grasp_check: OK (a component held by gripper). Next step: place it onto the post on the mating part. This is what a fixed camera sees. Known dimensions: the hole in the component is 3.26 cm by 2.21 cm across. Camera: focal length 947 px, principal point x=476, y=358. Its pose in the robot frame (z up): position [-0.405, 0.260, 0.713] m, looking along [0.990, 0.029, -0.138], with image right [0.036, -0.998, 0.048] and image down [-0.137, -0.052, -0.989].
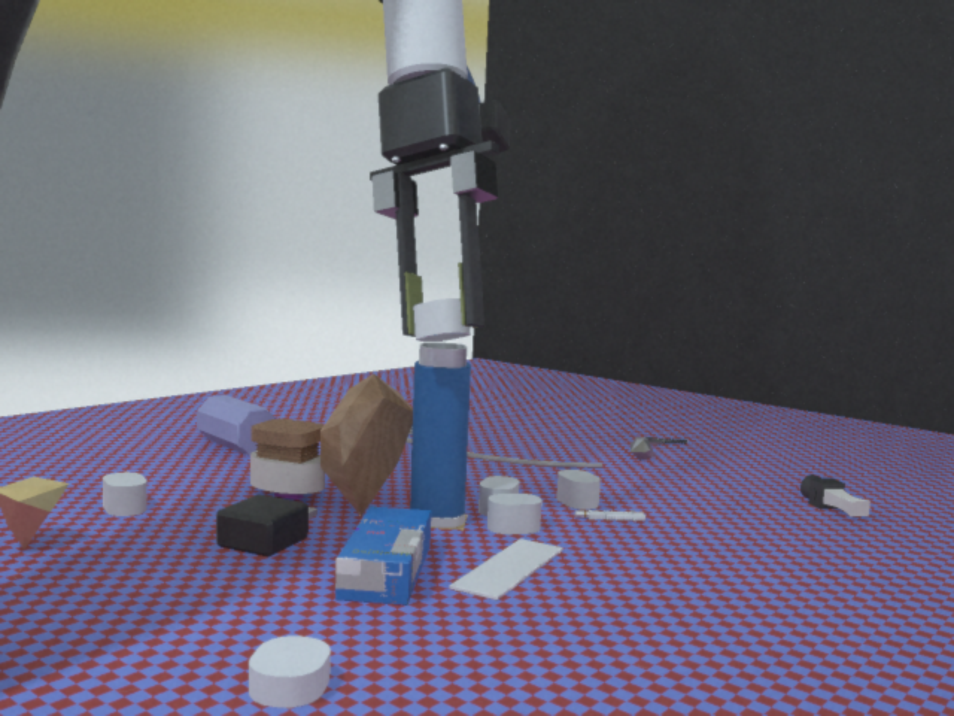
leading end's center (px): x=443, y=337
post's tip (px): x=443, y=345
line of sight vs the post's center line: 78°
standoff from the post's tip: 14.7 mm
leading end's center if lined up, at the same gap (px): x=444, y=323
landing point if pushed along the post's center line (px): x=442, y=361
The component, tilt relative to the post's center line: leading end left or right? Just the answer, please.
right
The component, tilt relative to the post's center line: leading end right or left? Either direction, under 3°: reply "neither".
right
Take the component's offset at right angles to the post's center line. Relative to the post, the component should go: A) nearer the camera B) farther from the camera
B
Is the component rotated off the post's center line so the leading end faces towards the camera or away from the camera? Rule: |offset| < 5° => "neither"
towards
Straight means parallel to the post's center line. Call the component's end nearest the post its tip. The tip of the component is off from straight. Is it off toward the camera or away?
toward
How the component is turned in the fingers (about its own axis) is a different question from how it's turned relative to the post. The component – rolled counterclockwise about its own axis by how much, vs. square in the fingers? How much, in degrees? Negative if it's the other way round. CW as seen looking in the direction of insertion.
-15
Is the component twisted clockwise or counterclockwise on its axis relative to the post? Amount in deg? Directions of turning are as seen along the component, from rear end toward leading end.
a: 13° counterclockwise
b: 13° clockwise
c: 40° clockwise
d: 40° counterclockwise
c
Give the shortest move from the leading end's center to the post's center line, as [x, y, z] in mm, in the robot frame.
[47.4, 2.9, 3.5]
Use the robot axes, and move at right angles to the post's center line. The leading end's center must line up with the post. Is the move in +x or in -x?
+x
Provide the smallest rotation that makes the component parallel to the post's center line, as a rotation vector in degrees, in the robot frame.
[7, -19, 1]
